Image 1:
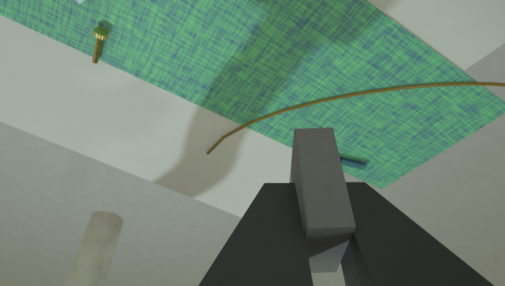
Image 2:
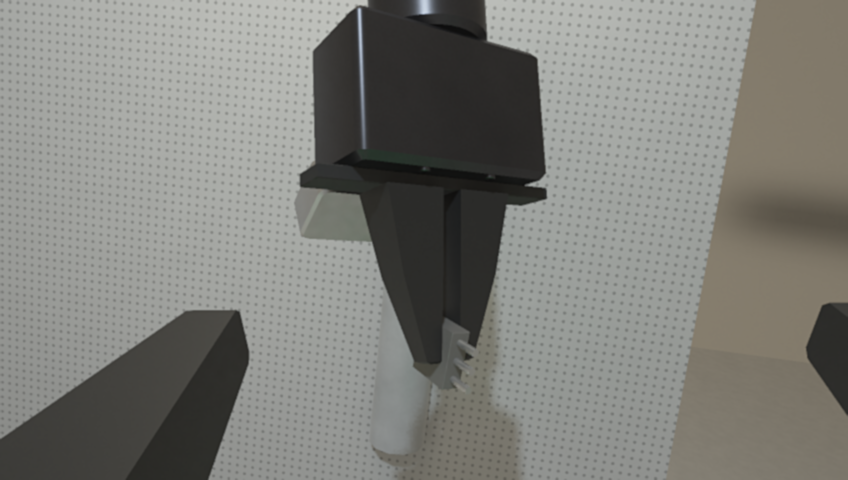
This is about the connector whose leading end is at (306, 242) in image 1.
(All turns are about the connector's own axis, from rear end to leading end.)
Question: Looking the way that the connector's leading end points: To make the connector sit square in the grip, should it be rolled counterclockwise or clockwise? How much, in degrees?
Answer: 2° clockwise
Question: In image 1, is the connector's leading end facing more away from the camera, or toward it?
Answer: away
